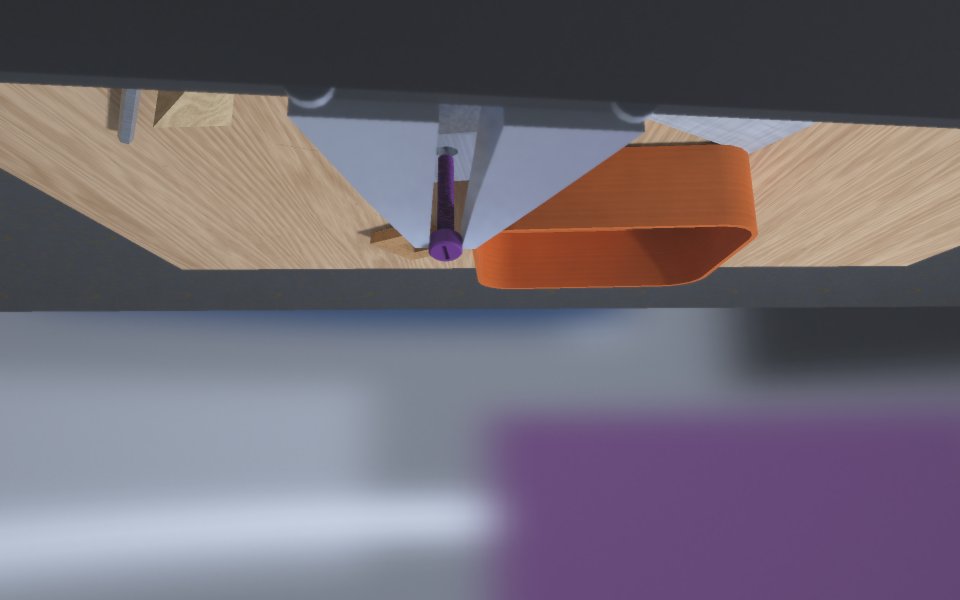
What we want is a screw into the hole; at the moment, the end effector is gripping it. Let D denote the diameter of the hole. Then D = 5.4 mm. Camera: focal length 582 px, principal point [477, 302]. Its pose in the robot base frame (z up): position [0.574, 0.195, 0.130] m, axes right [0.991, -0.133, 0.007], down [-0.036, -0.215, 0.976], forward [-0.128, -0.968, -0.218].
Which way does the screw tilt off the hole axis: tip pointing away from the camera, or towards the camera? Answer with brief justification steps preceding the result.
If it were straight, the screw would be seen about 64° from end-on
It's seen about 46° from end-on
Its rear end leans 64 - 46 = 18° towards the camera, so its tip points away from the camera
So: away
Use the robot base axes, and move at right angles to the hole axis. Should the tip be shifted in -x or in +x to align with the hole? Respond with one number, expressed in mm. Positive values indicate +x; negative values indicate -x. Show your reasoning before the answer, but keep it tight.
Move right ≈ 0.3 mm, along [0.98, -0.19, 0.00]
Move away from the camera ≈ 0.5 mm, along [-0.19, -0.98, 0.00]
x: 0.3 × 0.98 + 0.5 × -0.19 = 0.2 mm
So: 0.2
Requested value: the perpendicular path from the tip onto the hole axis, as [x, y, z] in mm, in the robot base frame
[0.2, -0.5, 0.0]
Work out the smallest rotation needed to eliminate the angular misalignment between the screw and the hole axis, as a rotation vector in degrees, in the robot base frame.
[17, -3, 0]
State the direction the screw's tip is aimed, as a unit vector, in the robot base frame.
[-0.06, -0.30, -0.95]
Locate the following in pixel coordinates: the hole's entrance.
[446, 151]
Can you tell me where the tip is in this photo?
[445, 159]
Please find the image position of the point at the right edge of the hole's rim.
[457, 152]
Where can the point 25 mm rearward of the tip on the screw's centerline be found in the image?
[445, 241]
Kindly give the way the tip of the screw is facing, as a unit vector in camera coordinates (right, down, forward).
[-0.03, -0.86, 0.50]
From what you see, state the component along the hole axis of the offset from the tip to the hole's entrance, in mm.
2.2 mm
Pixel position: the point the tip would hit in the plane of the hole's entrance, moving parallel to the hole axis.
[445, 150]
